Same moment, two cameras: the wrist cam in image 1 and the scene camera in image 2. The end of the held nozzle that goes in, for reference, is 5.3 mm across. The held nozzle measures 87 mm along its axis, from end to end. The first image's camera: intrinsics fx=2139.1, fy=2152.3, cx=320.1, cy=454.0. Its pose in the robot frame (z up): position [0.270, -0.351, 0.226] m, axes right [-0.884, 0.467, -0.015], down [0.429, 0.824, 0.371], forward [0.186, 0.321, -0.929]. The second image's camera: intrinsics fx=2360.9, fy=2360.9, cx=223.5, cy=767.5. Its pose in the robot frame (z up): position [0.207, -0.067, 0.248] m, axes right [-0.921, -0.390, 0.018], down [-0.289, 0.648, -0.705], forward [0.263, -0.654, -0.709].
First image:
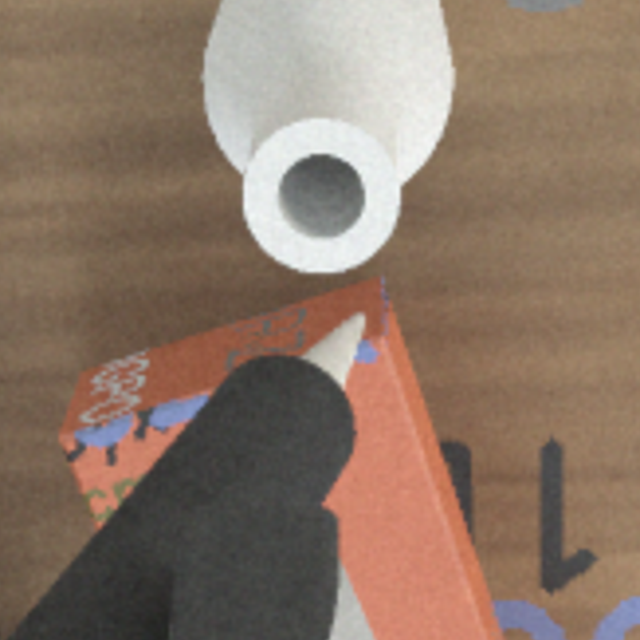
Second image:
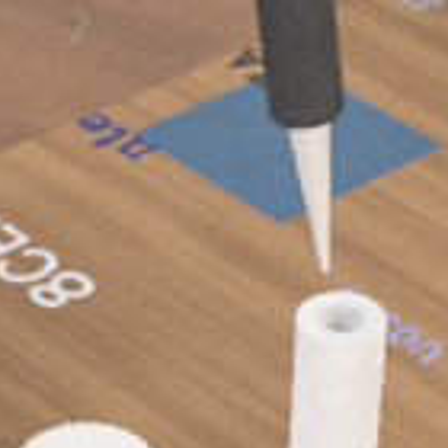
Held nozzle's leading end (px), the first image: (358, 320)
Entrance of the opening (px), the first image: (321, 197)
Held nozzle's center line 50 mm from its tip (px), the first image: (134, 631)
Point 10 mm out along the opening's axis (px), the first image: (319, 233)
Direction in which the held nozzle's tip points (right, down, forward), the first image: [0.24, -0.37, 0.90]
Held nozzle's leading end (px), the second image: (325, 269)
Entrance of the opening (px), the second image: (341, 318)
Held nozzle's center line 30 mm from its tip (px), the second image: (298, 36)
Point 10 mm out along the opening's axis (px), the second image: (345, 253)
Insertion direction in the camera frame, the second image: [-0.02, 0.70, 0.71]
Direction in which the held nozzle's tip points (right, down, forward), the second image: [0.13, 0.81, 0.57]
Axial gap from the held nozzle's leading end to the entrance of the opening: 11.4 mm
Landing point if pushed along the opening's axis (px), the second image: (321, 344)
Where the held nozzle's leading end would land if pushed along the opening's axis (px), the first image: (358, 273)
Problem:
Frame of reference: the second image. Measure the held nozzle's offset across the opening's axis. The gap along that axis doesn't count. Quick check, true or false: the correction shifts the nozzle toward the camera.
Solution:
False
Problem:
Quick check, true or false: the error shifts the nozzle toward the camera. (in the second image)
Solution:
True
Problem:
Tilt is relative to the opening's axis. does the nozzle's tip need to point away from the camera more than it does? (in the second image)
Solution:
yes
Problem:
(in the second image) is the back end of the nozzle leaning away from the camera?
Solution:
yes
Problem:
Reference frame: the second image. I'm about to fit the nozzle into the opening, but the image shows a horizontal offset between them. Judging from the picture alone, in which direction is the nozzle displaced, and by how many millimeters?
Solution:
Left, 2.4 mm.
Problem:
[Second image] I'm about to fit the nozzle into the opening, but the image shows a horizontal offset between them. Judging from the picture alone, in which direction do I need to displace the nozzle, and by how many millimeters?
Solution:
Right, 2.4 mm.
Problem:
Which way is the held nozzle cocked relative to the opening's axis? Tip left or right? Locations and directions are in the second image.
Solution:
Right
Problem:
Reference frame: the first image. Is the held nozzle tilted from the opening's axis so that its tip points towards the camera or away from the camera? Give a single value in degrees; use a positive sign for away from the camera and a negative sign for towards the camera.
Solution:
-1
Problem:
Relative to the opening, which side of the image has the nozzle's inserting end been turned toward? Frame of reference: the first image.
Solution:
Right
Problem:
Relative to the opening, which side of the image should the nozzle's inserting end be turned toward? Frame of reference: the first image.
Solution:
Left
